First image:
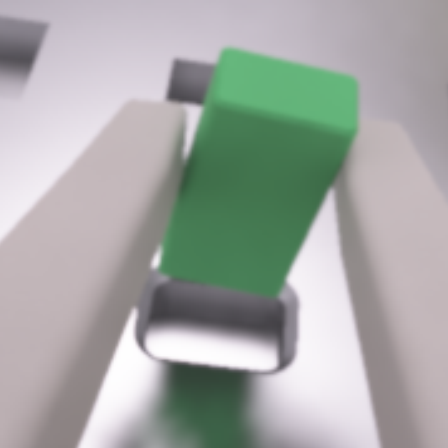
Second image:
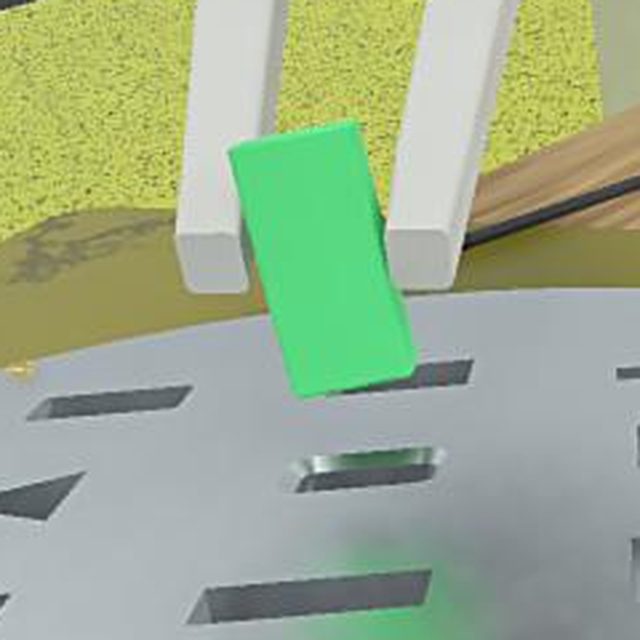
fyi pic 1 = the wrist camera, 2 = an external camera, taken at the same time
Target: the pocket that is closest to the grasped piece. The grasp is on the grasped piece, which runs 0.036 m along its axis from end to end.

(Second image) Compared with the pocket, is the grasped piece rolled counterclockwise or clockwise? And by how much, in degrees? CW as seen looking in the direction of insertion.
0.0 deg
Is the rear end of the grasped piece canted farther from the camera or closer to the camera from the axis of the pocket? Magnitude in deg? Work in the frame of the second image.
farther, 5.0 deg
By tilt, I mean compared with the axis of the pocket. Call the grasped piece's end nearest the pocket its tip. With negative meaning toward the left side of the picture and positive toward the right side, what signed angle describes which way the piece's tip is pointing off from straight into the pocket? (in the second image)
+6.0°
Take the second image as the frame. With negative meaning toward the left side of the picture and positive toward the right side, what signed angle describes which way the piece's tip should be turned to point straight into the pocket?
-6.0°
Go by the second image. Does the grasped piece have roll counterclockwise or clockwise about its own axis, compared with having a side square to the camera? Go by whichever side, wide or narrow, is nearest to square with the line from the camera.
clockwise
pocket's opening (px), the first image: (218, 315)
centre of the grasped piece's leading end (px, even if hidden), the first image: (221, 257)
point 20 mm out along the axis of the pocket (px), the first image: (234, 226)
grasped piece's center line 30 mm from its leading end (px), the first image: (276, 119)
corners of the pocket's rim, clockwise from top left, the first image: (156, 270), (288, 287), (284, 364), (142, 346)
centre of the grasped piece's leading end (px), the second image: (357, 381)
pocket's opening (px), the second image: (363, 469)
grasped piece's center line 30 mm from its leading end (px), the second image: (303, 174)
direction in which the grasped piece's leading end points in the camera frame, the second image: [0.20, 0.94, 0.28]
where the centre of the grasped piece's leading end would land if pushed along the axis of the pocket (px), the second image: (370, 468)
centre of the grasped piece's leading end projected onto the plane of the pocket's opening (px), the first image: (211, 315)
